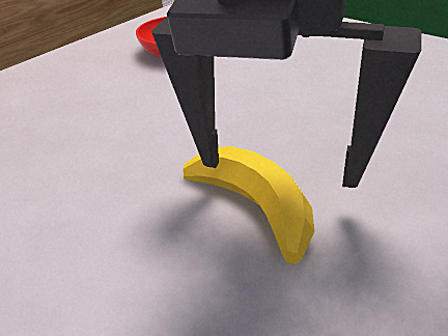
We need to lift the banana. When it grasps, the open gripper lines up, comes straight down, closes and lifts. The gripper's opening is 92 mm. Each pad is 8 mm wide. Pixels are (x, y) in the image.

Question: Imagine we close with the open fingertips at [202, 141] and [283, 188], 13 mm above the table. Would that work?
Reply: No.
